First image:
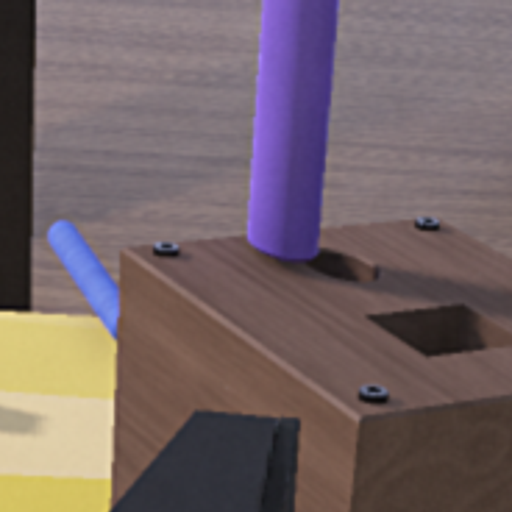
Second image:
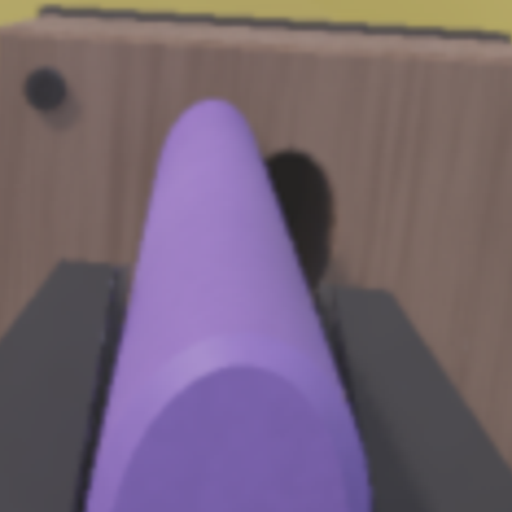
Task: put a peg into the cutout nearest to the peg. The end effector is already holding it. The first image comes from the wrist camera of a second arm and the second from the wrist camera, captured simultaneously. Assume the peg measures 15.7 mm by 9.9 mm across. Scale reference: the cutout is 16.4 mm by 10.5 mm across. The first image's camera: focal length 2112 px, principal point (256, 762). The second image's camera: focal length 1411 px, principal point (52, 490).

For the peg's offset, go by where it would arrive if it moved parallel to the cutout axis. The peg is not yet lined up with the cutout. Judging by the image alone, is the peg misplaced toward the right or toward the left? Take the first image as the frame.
Toward the left
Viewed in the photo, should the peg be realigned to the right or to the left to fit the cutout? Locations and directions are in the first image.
Right
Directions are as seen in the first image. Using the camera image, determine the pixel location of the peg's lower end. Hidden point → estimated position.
(282, 248)
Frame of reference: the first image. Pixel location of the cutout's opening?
(341, 264)
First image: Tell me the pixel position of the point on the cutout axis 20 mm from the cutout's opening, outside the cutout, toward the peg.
(352, 139)
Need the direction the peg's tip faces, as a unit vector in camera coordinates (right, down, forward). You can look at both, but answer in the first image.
[-0.07, 0.85, 0.52]
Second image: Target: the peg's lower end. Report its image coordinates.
(207, 180)
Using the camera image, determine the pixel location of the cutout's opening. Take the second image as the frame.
(283, 233)
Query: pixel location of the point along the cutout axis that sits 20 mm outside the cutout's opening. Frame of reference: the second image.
(297, 271)
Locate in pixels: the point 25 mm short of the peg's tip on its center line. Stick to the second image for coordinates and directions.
(208, 220)
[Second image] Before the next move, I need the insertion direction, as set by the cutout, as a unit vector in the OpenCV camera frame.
[0.09, -0.34, 0.94]
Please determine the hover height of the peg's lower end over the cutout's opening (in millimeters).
1.7
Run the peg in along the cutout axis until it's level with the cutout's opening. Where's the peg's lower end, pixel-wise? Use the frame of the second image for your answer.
(206, 178)
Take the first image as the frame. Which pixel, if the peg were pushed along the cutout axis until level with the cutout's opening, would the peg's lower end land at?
(281, 259)
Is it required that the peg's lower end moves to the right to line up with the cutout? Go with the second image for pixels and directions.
Yes
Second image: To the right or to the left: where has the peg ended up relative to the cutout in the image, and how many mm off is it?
To the left, 8.0 mm
